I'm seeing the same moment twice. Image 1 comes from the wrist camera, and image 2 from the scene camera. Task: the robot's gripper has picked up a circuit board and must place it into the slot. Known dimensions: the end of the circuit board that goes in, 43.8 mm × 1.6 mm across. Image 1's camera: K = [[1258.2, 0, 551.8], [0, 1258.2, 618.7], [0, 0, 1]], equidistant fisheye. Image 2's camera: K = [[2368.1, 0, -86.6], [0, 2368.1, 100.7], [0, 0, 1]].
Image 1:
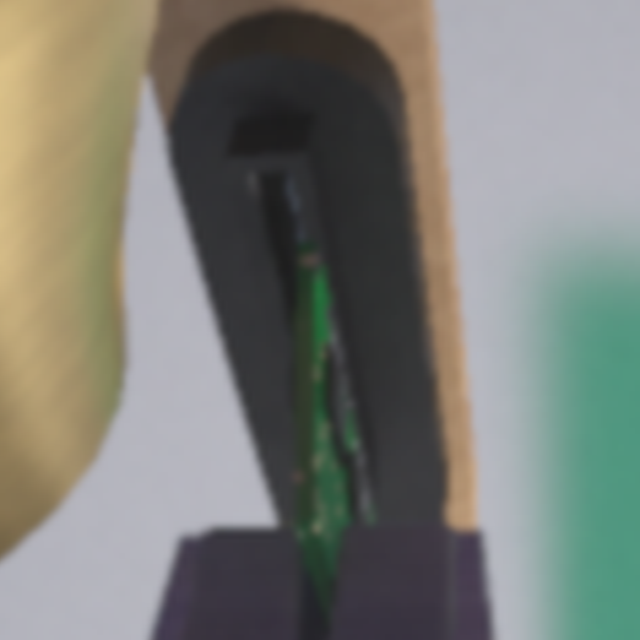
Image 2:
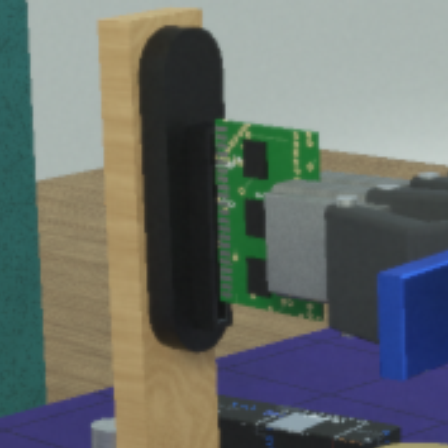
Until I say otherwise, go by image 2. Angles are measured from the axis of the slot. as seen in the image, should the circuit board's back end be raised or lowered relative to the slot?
it should be raised.
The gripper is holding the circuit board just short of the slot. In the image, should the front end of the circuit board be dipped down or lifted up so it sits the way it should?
down
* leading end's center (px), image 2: [219, 210]
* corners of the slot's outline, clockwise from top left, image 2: [212, 136], [219, 134], [226, 318], [219, 320]
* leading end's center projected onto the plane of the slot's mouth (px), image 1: [343, 383]
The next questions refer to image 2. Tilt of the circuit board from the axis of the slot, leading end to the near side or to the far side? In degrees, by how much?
6 deg to the far side
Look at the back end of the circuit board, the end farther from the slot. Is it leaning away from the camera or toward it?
Toward it
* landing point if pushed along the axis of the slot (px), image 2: [211, 209]
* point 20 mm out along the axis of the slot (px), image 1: [287, 510]
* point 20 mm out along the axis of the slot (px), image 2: [286, 236]
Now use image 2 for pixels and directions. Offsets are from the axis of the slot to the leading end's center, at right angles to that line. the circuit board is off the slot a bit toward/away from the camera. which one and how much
toward, 4 mm
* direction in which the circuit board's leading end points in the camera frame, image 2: [-0.61, -0.09, 0.79]
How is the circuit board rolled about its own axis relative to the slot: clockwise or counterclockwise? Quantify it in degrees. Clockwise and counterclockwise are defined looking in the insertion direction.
0 deg
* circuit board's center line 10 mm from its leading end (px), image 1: [343, 478]
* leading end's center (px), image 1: [341, 402]
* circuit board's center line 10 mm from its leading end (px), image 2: [250, 215]
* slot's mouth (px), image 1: [308, 350]
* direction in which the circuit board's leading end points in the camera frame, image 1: [-0.12, -0.84, 0.53]
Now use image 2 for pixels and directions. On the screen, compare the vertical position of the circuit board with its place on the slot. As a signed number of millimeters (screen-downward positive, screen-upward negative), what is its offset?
-4 mm
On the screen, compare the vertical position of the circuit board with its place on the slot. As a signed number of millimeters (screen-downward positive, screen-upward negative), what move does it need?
+4 mm
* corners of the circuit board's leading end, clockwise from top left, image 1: [299, 243], [316, 241], [375, 526], [361, 528]
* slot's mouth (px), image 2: [219, 227]
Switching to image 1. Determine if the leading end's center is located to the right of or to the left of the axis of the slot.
right
